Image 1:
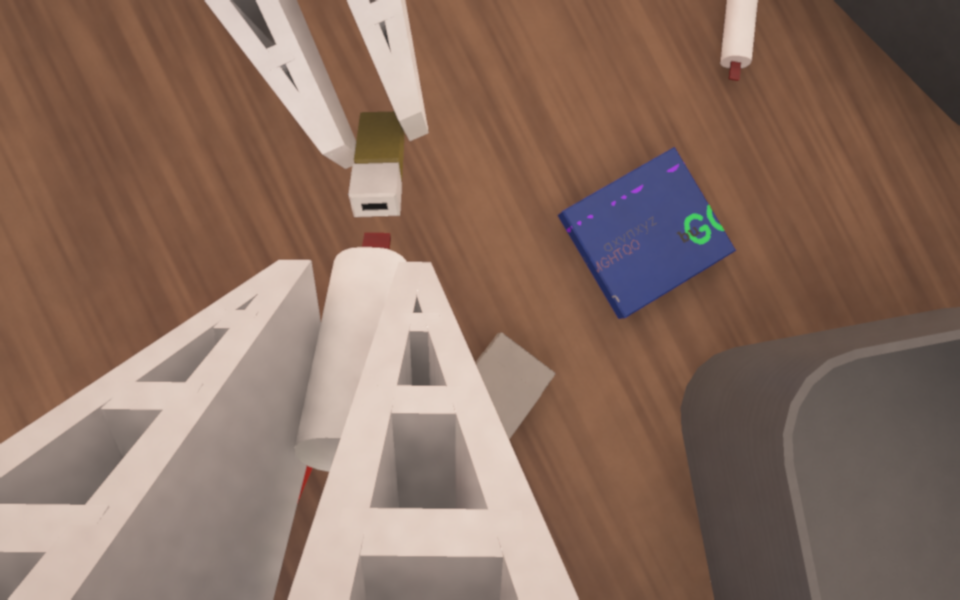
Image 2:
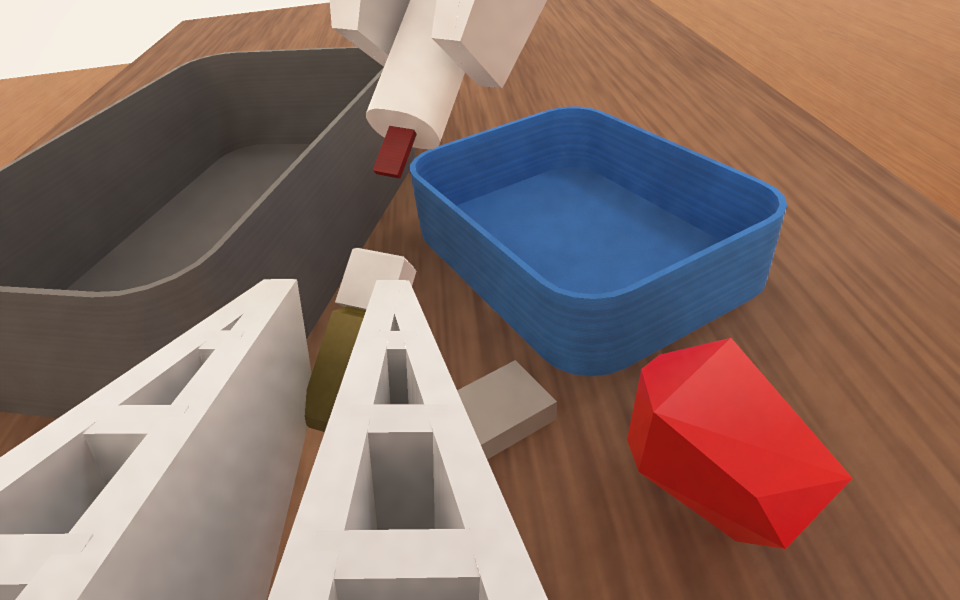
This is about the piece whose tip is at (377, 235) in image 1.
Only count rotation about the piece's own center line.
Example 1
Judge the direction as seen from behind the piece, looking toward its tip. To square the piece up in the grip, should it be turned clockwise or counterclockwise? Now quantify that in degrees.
0°
